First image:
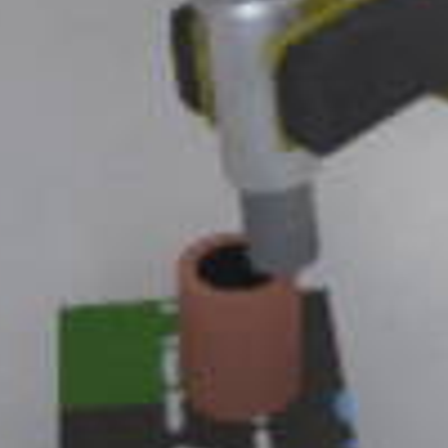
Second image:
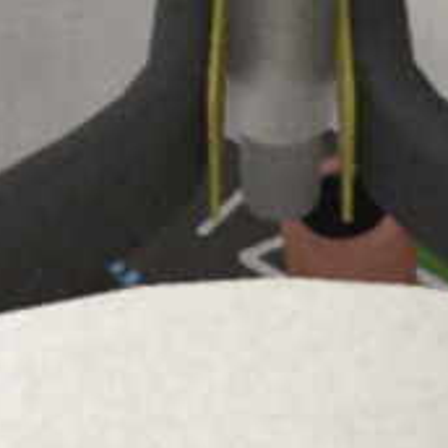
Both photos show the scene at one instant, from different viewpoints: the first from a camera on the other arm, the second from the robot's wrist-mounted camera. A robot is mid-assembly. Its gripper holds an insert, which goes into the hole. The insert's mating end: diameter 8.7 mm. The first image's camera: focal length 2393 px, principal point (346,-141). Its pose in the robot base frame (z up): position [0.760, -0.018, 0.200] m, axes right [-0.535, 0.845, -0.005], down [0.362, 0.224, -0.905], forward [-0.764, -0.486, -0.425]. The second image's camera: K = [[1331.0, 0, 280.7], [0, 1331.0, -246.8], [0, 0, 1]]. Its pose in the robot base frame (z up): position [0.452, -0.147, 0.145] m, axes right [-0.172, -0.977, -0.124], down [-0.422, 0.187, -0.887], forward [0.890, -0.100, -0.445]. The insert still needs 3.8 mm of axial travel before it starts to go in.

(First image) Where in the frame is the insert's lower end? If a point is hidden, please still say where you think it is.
(284,256)
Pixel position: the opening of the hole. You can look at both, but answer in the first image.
(237,266)
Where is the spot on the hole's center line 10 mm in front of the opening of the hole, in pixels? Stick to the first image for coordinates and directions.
(235,196)
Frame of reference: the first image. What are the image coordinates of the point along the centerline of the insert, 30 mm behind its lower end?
(253,29)
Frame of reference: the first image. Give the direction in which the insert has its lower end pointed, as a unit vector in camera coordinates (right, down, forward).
[0.11, 0.93, 0.36]
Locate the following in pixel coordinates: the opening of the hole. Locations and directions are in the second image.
(343,203)
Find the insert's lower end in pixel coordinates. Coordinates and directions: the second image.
(281,193)
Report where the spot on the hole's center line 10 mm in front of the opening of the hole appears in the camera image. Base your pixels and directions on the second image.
(334,136)
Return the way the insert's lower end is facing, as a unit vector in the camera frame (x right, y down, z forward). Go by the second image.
[0.00, 0.90, 0.43]
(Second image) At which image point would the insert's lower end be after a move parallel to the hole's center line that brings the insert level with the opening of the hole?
(285,218)
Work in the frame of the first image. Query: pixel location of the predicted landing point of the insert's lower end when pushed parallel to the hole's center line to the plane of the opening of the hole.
(285,282)
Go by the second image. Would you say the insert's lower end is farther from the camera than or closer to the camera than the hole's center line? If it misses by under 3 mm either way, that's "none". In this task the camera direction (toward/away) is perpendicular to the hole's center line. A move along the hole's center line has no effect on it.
none
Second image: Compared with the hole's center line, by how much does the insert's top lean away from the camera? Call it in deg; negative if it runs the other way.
1
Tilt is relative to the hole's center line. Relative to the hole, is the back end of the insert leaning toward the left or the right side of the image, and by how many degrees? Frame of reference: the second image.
Toward the right side, 7 degrees
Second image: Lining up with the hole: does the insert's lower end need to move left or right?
right
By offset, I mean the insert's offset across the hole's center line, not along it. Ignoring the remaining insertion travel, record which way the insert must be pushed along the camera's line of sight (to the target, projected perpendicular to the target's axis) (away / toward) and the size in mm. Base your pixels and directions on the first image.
Away, 3.7 mm
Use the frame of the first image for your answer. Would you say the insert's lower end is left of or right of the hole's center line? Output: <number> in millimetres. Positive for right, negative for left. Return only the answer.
5.7
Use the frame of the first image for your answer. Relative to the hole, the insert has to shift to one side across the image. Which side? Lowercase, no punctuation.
left
